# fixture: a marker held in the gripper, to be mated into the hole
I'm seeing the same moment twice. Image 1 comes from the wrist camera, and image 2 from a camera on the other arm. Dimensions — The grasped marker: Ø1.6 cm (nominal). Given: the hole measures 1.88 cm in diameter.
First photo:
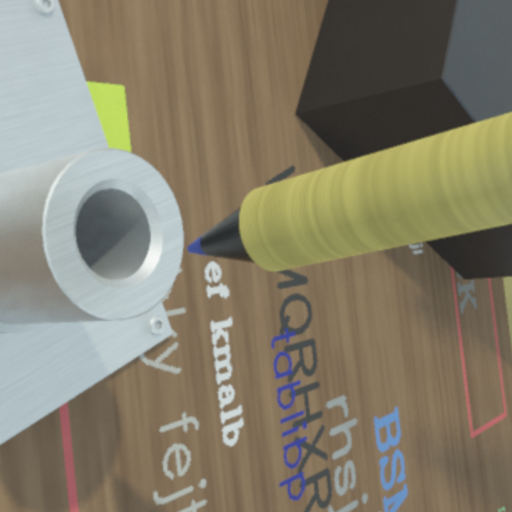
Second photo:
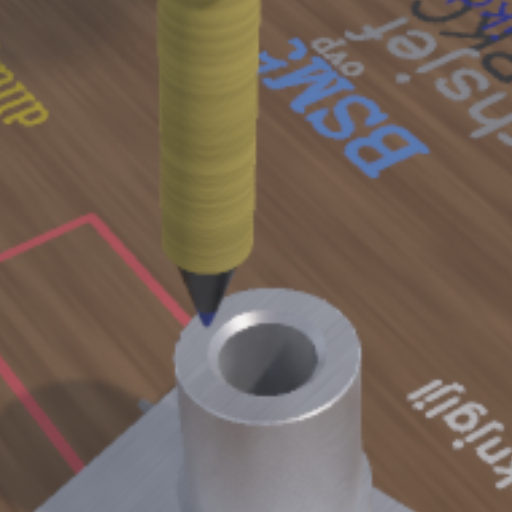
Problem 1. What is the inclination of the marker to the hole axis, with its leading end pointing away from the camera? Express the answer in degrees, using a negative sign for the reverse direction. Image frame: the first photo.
1
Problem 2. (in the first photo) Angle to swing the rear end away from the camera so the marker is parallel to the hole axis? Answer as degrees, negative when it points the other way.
1
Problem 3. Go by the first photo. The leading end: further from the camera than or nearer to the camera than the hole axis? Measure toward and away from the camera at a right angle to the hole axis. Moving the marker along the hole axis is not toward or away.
Further
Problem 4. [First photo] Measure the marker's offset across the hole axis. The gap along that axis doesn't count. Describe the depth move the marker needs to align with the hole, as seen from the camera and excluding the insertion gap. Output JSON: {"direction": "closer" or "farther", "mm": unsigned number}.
{"direction": "closer", "mm": 9.6}
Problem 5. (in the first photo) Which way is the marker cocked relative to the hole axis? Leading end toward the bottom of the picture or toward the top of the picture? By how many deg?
Down, 5°
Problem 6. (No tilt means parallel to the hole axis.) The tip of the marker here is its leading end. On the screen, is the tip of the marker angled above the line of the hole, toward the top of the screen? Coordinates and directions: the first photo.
No
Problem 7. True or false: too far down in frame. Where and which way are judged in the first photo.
True
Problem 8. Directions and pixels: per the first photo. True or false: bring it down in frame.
False
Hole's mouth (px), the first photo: (120,233)
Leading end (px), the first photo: (190,249)
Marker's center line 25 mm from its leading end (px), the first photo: (281,226)
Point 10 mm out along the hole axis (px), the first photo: (153,228)
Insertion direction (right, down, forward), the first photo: [-0.79, 0.11, 0.60]
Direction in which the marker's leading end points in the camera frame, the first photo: [-0.77, 0.20, 0.61]
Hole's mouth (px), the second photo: (267,352)
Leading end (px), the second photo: (206,323)
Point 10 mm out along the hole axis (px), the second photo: (265,314)
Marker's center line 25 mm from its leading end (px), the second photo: (207,228)
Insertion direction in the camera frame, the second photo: [0.03, 0.81, 0.59]
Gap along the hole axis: 9.4 mm
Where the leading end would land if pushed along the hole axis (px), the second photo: (209,359)
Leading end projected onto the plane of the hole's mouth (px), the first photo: (159,252)
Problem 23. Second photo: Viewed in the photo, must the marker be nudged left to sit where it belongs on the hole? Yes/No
No
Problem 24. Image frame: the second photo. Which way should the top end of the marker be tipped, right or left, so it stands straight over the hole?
It should be tipped left.
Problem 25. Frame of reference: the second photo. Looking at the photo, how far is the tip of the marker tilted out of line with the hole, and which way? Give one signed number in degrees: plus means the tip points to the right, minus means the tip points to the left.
-3°
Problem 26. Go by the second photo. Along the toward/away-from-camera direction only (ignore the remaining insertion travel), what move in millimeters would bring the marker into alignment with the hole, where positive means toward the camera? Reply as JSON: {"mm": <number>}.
{"mm": -0.8}
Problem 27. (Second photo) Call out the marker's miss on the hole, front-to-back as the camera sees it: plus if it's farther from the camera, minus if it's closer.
-0.8 mm
